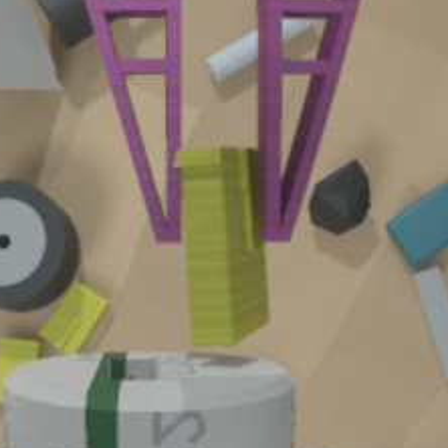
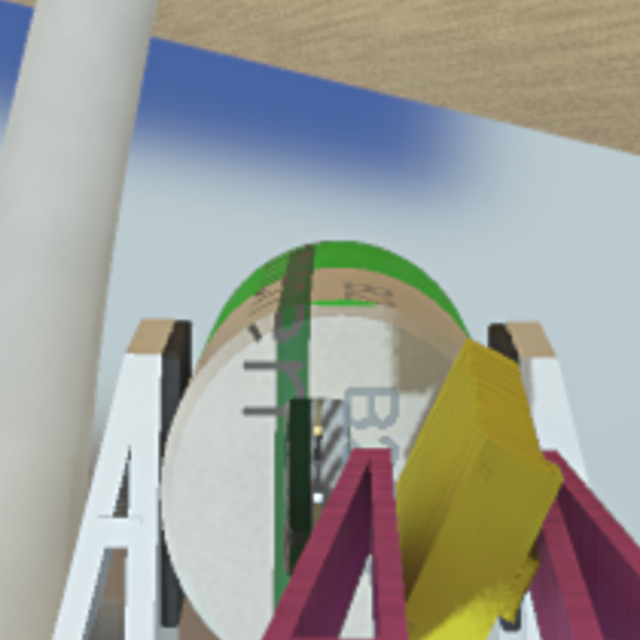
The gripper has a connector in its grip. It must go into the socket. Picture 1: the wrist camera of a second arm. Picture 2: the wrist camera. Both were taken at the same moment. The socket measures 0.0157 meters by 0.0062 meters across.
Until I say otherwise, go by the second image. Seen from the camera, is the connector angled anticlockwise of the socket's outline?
No
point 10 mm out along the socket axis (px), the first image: x=130, y=286
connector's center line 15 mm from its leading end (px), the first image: x=225, y=218
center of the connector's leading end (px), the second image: x=457, y=423

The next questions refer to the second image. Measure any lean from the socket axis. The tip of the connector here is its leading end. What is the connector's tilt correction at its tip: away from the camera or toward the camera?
The tip needs 3° away from the camera.
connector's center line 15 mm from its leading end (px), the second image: x=466, y=504
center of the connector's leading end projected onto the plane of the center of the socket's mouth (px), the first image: x=232, y=359
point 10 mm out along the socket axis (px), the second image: x=315, y=534
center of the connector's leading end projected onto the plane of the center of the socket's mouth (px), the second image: x=453, y=411

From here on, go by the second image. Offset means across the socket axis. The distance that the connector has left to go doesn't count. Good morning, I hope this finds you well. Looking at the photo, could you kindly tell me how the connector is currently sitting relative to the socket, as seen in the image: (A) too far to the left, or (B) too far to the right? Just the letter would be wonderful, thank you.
B

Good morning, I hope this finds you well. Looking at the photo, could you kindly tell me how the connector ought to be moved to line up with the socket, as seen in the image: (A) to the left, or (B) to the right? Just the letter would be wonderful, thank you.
A

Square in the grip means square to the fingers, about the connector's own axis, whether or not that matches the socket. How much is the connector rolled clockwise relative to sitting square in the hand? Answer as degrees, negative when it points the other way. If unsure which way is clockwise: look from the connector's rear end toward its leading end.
+27
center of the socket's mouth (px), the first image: x=130, y=369
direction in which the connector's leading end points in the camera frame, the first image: [0.07, 1.00, -0.06]

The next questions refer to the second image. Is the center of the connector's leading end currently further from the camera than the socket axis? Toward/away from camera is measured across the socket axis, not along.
no

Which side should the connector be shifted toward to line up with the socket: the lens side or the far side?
the far side
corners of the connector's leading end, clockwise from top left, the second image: x=466, y=334, x=520, y=364, x=448, y=513, x=394, y=483
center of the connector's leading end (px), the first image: x=233, y=334
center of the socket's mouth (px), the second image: x=317, y=487

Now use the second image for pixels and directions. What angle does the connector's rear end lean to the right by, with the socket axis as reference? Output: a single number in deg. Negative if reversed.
-4
